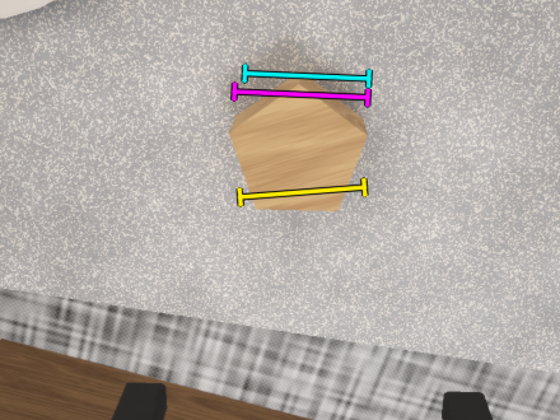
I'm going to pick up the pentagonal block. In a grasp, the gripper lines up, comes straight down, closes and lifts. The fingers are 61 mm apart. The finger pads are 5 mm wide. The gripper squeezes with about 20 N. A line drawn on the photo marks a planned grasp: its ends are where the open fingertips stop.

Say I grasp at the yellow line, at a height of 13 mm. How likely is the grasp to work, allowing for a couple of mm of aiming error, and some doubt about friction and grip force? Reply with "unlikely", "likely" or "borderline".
likely
